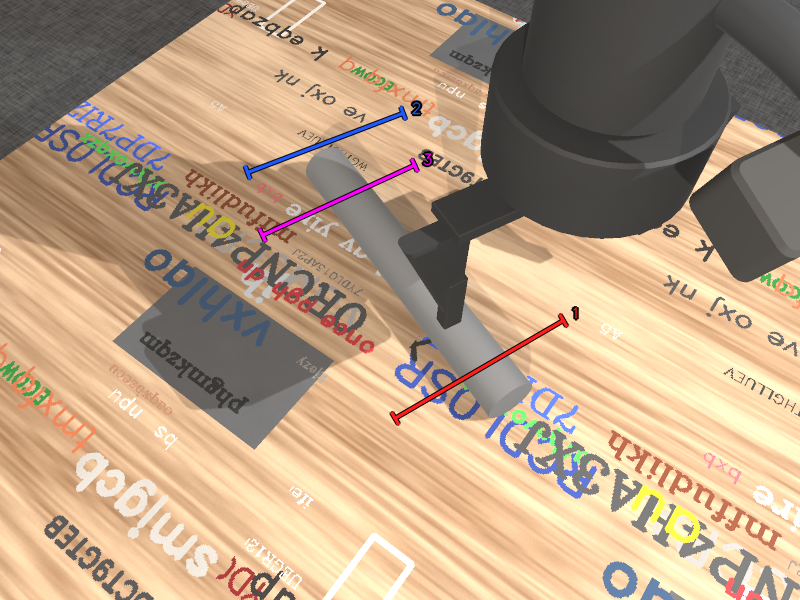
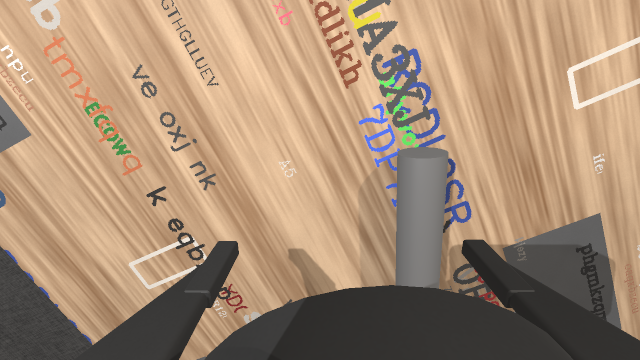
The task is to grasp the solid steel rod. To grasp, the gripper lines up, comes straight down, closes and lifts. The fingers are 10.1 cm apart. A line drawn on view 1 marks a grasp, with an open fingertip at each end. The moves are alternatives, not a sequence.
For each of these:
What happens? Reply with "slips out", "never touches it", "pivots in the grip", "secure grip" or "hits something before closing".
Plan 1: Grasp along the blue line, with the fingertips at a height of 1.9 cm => never touches it
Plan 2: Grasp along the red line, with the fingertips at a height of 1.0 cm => pivots in the grip
